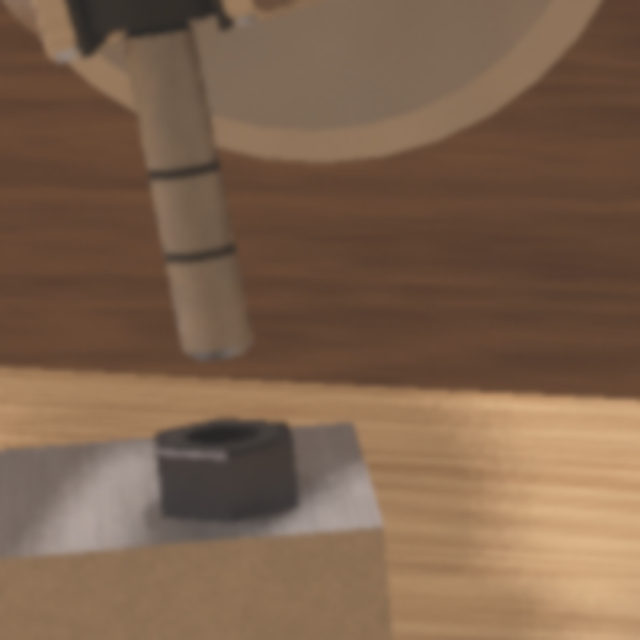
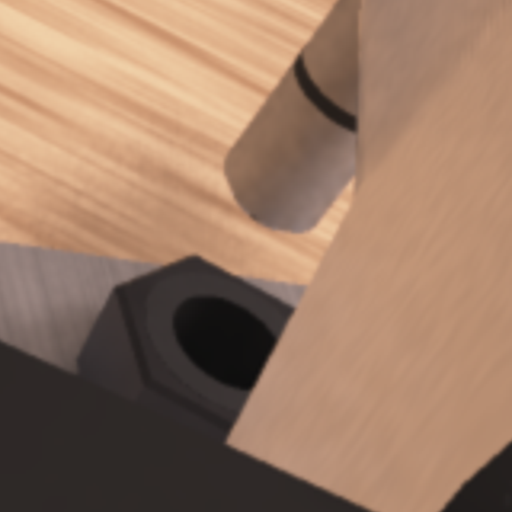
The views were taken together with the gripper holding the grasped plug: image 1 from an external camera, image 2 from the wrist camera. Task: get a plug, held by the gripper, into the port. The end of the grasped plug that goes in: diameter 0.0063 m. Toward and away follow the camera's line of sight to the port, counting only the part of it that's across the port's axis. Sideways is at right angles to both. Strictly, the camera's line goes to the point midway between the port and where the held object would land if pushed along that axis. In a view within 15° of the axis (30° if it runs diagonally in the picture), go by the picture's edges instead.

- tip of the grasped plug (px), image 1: (220, 354)
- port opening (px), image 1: (223, 435)
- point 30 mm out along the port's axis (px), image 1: (191, 110)
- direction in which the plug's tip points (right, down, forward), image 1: [0.13, 0.94, 0.32]
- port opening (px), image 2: (228, 342)
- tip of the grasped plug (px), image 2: (263, 199)
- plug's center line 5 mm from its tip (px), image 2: (307, 140)
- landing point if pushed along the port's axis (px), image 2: (208, 302)
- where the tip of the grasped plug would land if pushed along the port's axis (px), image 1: (229, 442)

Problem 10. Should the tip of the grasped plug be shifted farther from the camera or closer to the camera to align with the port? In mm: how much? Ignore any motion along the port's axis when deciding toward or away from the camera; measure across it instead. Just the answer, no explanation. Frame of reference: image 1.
farther, 3.0 mm

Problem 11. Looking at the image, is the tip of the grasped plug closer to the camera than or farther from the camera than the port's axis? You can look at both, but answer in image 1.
closer

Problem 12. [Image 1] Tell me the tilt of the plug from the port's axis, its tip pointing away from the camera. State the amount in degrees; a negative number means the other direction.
-4
